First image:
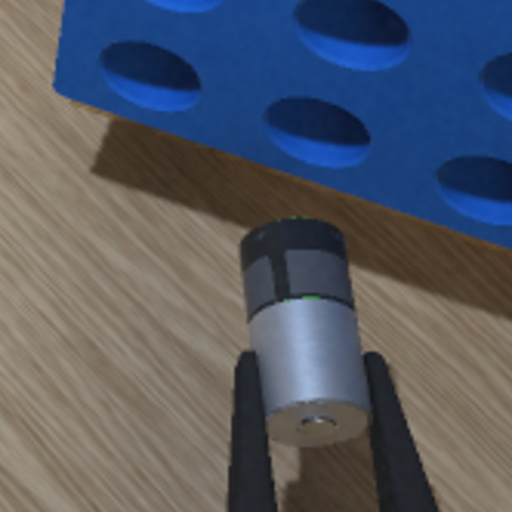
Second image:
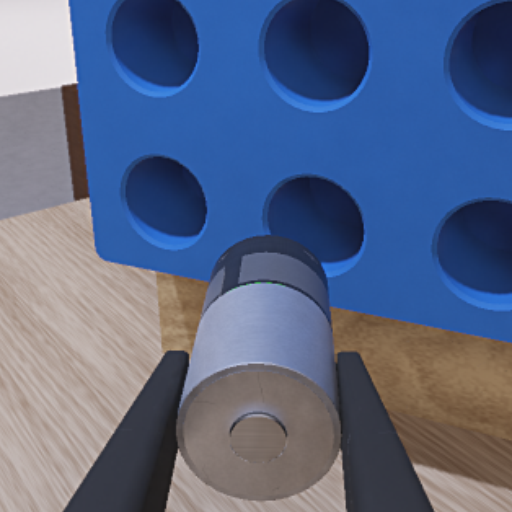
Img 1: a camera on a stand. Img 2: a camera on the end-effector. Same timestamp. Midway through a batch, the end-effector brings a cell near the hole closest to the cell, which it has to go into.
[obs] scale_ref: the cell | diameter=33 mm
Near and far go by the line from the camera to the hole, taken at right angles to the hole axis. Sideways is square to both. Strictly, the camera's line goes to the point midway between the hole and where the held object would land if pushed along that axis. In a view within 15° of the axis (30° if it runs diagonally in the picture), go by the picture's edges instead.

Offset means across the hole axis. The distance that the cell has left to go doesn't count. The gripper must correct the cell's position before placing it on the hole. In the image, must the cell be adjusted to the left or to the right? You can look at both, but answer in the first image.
To the left
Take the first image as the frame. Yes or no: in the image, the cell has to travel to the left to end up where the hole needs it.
Yes
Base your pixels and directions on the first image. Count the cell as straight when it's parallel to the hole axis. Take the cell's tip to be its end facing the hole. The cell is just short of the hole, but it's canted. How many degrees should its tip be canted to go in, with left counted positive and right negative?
-21.9°
